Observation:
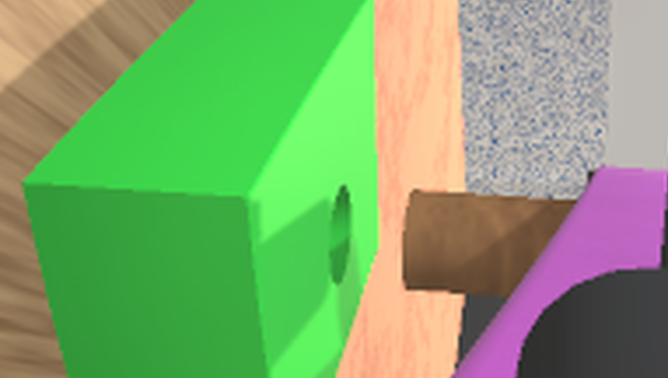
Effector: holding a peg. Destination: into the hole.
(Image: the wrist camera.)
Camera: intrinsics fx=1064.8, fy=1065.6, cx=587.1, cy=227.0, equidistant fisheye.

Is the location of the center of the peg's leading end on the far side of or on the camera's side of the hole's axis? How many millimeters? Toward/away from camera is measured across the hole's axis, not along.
Unclear from this view: somewhere between 5.0 mm to the camera's side and 8.0 mm to the far side. A closer look or another angle would help.
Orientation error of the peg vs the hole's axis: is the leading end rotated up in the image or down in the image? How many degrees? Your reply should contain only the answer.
0°
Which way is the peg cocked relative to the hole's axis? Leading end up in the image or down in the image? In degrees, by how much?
0°
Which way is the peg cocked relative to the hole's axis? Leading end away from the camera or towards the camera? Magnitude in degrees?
0°
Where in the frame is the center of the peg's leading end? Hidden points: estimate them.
(409, 239)
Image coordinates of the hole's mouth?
(340, 235)
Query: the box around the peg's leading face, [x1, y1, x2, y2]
[401, 189, 417, 289]
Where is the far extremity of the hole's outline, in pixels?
(350, 235)
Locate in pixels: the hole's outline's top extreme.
(344, 184)
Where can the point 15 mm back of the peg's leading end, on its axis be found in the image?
(500, 245)
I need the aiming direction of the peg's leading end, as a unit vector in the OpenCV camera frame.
[-1.00, -0.07, -0.02]
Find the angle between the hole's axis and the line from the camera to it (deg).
78°
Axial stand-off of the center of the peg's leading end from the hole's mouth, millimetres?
11.7 mm
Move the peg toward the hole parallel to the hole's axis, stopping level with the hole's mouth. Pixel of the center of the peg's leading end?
(340, 234)
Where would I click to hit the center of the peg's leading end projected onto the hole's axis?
(409, 239)
